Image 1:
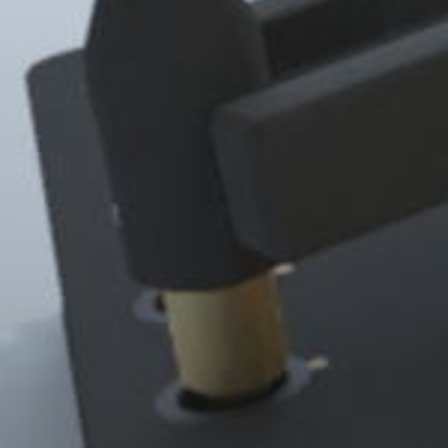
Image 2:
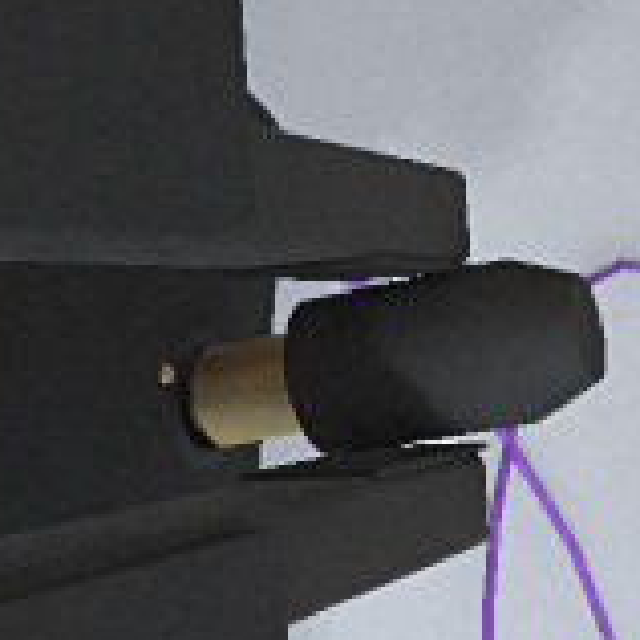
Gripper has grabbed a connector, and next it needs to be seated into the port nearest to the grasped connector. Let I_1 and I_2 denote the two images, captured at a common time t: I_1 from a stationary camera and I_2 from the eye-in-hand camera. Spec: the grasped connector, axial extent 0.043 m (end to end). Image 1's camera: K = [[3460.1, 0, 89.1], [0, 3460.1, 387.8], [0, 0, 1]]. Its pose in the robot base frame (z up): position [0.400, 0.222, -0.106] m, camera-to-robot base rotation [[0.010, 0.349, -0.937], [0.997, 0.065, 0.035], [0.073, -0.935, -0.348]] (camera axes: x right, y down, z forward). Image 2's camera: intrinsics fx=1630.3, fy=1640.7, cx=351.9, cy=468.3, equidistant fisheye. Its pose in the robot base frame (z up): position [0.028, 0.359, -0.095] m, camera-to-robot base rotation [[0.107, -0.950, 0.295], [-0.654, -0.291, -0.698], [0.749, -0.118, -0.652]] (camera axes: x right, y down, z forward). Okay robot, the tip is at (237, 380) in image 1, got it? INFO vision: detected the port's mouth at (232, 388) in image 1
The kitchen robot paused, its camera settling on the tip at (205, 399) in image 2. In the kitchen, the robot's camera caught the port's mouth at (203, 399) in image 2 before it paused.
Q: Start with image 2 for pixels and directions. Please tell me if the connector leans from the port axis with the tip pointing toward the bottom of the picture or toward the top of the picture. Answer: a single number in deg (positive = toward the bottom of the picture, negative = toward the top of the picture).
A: +6
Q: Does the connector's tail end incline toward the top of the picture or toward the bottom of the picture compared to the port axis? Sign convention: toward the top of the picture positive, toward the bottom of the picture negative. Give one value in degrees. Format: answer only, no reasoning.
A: +6
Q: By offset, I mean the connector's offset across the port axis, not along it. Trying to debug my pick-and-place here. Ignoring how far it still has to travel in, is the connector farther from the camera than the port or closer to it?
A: Closer
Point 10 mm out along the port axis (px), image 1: (209, 294)
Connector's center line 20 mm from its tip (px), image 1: (201, 195)
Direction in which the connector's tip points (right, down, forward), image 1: [0.19, 0.87, 0.45]
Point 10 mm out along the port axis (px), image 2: (286, 393)
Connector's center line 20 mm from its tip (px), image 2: (372, 368)
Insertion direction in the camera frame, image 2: [-0.92, 0.04, 0.40]
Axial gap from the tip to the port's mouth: 1 mm
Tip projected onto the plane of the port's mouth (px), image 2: (200, 400)
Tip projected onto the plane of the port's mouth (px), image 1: (238, 385)
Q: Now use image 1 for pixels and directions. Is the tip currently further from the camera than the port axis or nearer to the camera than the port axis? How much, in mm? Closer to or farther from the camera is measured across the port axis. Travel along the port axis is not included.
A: 0 mm
